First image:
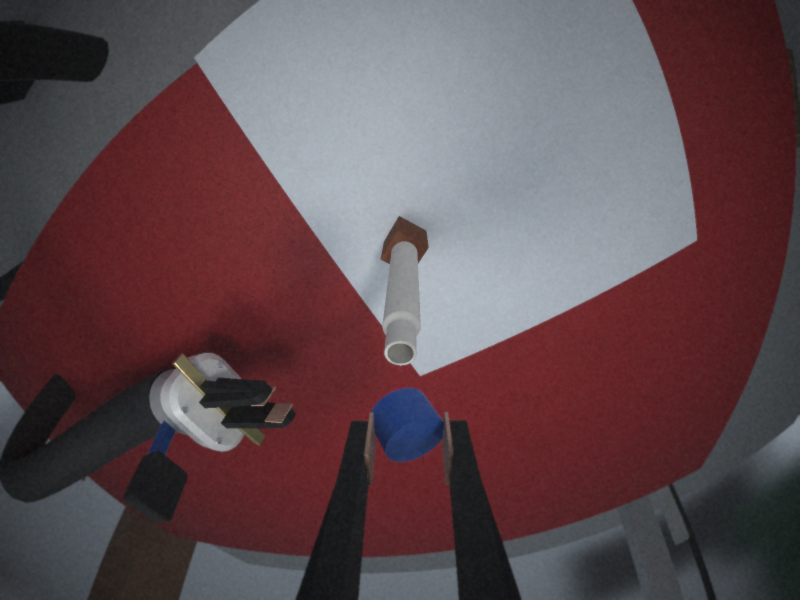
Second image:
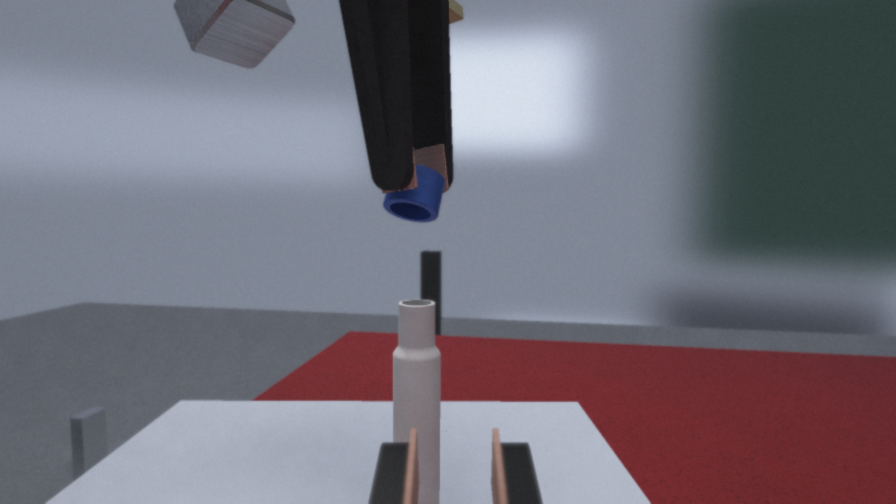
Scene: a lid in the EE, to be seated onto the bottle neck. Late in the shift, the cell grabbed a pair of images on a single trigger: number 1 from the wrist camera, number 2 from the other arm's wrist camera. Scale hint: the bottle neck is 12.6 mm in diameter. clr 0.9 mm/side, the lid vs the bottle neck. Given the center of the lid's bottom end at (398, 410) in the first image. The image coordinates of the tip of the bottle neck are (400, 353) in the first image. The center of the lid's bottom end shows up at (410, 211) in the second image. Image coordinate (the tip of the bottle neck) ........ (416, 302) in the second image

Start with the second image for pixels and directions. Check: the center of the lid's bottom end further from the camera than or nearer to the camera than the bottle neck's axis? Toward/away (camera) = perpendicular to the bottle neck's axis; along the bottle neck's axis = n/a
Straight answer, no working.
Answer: Further
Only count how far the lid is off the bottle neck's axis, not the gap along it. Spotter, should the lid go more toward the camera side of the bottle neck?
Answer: Yes
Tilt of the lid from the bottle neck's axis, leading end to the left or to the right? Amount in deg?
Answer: Left, 12°
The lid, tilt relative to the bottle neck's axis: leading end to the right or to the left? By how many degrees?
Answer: Left, 12°
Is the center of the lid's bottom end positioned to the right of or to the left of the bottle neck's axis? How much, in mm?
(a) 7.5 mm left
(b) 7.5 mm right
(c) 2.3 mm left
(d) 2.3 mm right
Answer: c
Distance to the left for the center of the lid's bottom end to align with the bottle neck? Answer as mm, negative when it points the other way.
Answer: -2.3
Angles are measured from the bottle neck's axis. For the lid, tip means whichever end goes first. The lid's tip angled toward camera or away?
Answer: toward
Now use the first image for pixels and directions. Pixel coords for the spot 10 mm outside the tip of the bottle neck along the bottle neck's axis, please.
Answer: (399, 371)
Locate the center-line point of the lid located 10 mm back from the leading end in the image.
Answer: (411, 433)
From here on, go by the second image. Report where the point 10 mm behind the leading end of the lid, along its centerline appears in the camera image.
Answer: (416, 185)
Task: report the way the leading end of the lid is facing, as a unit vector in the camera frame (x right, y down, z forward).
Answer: [-0.19, 0.93, -0.31]
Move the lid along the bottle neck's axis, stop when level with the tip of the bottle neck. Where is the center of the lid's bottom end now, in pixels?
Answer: (410, 301)
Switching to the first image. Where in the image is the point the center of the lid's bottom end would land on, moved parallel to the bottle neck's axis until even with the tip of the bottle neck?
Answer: (400, 348)
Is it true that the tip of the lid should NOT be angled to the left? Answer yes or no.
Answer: yes
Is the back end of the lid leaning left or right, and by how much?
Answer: Right, 25°
